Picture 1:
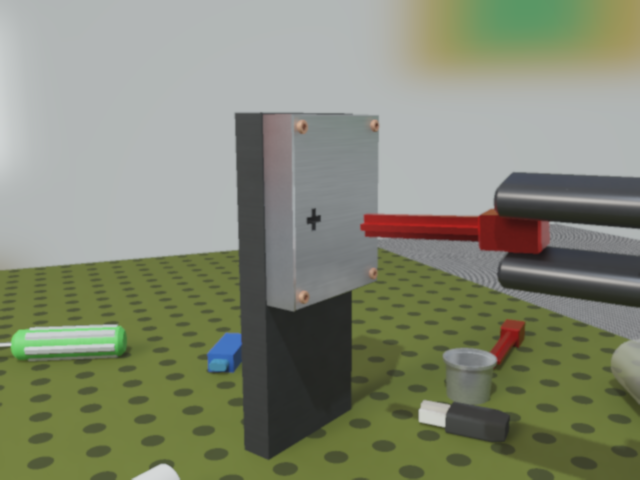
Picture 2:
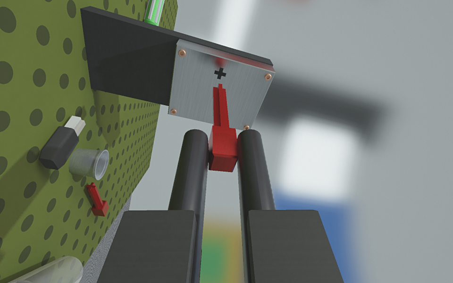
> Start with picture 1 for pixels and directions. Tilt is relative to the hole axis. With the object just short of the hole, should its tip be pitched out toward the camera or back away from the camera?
Back away from the camera

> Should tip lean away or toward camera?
away

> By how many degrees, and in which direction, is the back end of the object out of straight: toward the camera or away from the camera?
4°, away from the camera

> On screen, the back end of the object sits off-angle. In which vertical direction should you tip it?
Down

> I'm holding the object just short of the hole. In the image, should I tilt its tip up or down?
Up

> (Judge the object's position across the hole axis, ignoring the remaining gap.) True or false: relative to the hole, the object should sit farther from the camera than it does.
False

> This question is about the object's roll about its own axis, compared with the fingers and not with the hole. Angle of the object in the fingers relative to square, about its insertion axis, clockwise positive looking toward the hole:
+12°

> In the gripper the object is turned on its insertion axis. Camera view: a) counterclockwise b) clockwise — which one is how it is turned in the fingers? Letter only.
b
